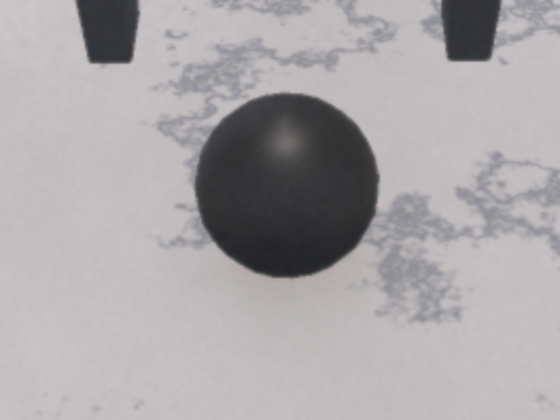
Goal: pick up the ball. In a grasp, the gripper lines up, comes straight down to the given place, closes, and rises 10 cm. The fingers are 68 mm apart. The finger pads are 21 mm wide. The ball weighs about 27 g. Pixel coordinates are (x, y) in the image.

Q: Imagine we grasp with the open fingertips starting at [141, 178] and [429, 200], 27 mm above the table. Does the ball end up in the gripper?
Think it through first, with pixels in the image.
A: Way in: clear.
The fingers overlap it by 17 mm from their tips.
Width at the pads: 42 mm
Once gripped, the pads press on it about 10° from head-on.
Weight: about 27 g
Center of mass: [287, 185], 7 mm horizontally from the middle of where it's gripped
The pads can hold that.
Answer: Yes.
